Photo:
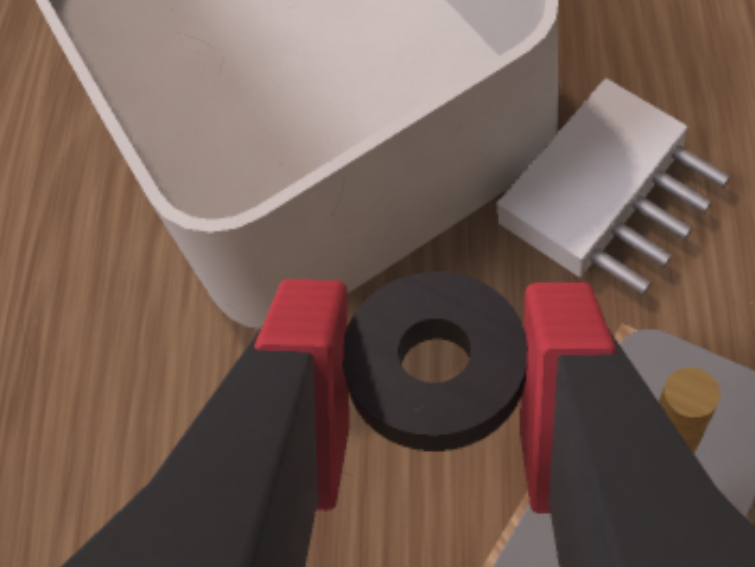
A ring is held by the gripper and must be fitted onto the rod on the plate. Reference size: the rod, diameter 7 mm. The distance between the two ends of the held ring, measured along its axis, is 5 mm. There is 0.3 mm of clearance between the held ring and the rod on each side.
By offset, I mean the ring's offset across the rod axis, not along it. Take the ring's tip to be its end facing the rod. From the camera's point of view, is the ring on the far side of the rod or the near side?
The near side

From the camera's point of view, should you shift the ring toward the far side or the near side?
The far side

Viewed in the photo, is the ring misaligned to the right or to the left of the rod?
Left

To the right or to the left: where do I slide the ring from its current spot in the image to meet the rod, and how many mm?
To the right, 28.9 mm

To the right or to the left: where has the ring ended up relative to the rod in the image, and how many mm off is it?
To the left, 28.9 mm

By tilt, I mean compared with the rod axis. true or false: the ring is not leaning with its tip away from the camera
false

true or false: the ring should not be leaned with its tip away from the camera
true
